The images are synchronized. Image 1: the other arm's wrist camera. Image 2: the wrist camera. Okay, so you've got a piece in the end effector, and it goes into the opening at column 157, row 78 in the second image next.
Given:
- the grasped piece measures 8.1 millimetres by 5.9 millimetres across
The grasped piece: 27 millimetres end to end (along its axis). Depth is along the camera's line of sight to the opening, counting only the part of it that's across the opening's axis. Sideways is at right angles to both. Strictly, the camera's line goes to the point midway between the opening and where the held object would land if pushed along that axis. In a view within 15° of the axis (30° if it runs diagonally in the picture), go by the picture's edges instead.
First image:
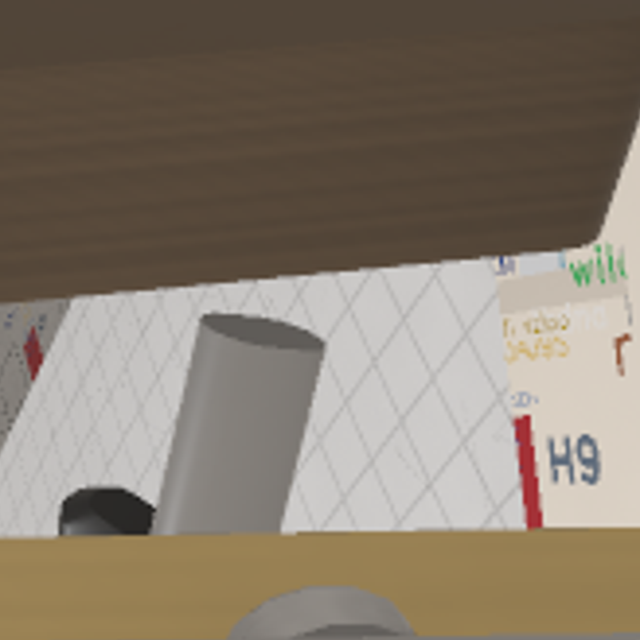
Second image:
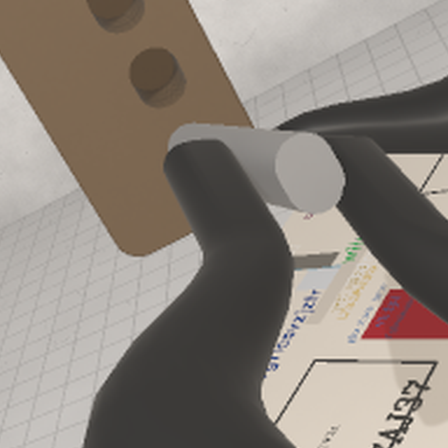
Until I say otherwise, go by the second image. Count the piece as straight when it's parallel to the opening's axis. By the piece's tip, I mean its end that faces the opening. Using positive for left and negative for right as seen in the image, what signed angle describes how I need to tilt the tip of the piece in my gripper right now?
-8°

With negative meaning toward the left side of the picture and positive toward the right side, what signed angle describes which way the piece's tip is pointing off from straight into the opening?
-8°

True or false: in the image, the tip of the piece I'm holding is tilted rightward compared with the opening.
False

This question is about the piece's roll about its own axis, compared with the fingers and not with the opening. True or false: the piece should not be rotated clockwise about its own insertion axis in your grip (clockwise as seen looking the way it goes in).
False

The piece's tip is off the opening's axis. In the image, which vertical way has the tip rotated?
Down

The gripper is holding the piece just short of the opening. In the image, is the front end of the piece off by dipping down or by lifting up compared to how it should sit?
down

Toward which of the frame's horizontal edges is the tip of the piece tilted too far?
Toward the bottom edge

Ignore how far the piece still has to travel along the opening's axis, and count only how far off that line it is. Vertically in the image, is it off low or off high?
Low

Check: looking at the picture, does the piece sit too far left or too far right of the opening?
Too far right
